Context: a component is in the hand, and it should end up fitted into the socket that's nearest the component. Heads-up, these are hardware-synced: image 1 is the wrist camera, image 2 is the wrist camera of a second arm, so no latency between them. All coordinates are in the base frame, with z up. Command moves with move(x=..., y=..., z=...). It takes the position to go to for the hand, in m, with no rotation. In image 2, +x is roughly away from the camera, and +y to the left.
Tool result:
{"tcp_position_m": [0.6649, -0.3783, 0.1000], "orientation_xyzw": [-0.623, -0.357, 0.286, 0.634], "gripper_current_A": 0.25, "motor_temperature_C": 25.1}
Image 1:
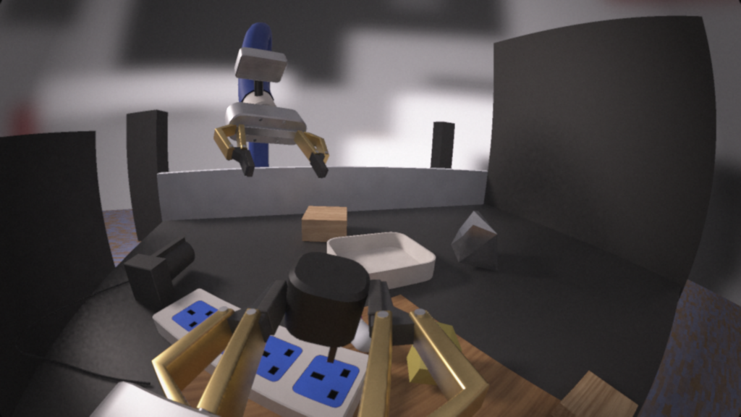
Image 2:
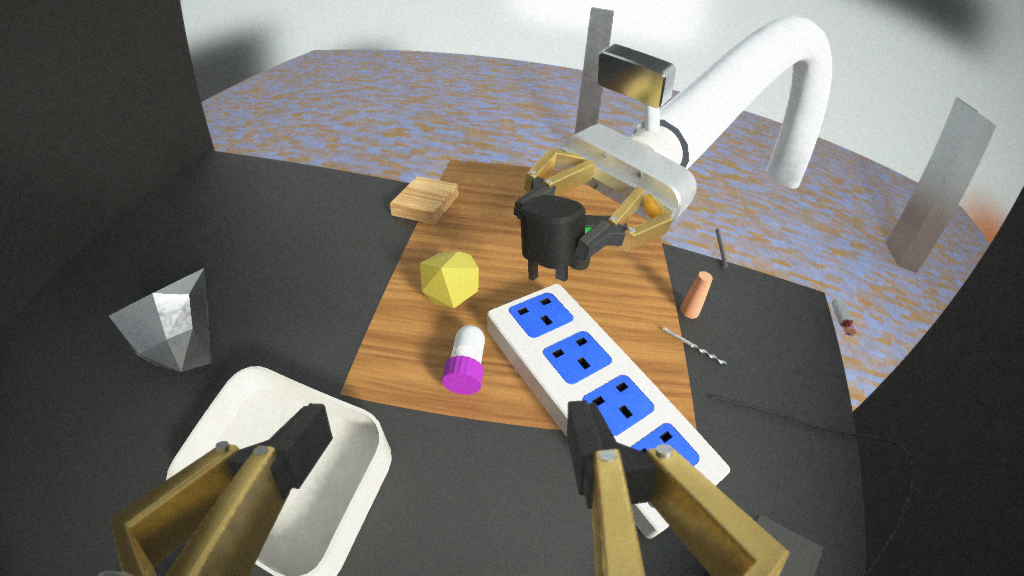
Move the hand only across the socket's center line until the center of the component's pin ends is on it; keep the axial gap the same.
move(x=0.6647, y=-0.3737, z=0.1000)
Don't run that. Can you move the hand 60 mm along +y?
move(x=0.6649, y=-0.3183, z=0.1000)
